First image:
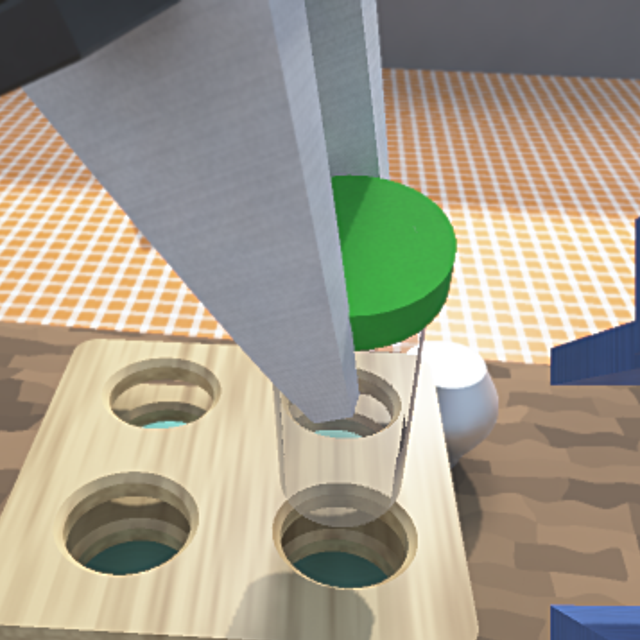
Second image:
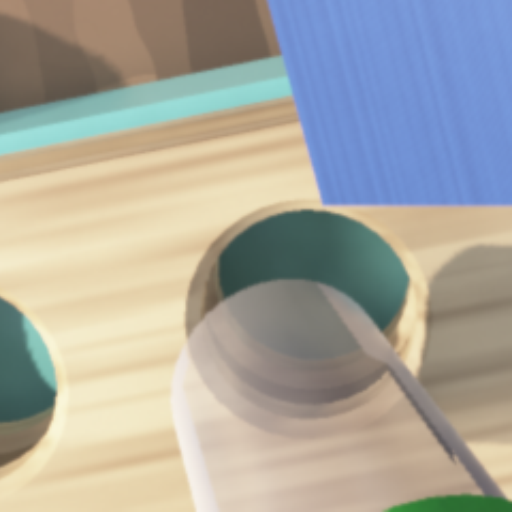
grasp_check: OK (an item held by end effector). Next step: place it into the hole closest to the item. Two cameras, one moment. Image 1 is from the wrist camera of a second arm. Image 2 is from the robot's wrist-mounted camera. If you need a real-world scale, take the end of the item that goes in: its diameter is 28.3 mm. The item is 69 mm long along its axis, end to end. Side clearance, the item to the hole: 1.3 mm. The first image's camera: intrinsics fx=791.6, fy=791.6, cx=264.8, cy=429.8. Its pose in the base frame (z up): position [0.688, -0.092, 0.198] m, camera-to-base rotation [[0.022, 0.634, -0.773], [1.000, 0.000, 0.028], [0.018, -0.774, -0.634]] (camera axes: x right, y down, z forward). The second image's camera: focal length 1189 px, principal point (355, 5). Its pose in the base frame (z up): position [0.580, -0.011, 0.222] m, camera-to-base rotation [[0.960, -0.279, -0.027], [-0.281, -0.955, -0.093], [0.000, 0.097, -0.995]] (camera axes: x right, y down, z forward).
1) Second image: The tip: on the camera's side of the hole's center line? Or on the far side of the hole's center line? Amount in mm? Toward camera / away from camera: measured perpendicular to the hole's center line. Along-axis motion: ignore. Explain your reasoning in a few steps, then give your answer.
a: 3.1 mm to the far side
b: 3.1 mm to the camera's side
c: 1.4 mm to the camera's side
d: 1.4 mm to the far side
The second image: tip at (280, 383), hole at (308, 320)
The first image: tip at (340, 475), hole at (344, 532)
Let g be the gap along the axis, d the offset away from the second image's camera, and s the offset to the right in the second image
s ≈ -2.6 mm
In the second image it looks 8.2 mm out along the axis: 0.35 g + 0.94 d + 0.02 s = 8.2
In the first image it looks 12.8 mm out along the axis: 0.69 g + 0.17 d - 0.7 s = 12.8
Solving: g = 15.1 mm, d = 3.1 mm
So: a
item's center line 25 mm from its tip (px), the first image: (343, 409)
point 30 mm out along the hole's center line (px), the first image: (356, 436)
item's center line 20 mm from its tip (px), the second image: (315, 455)
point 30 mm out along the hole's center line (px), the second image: (298, 413)
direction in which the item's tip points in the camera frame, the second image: [-0.26, -0.10, 0.96]
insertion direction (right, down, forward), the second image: [0.00, -0.10, 1.00]
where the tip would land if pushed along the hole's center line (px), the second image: (287, 339)
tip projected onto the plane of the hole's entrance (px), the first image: (335, 521)
